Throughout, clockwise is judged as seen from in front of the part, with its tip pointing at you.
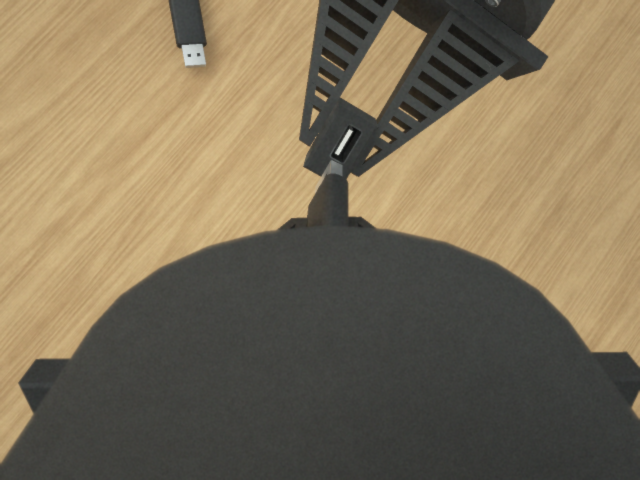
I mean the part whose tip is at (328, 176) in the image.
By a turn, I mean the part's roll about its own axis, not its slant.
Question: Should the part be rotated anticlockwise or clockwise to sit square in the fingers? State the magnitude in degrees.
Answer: Clockwise, 27°

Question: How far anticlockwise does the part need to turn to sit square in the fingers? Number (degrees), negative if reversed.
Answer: -27
